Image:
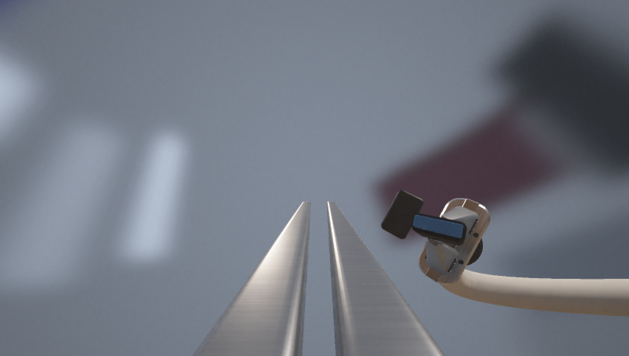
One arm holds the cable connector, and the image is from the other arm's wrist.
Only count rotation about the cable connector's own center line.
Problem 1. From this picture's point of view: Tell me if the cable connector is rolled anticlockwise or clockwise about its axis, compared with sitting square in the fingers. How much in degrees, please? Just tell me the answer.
16° anticlockwise

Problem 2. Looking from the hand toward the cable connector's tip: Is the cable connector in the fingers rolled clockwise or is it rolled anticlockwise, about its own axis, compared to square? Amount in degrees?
16° clockwise

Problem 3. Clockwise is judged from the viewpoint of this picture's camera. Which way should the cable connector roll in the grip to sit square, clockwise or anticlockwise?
clockwise
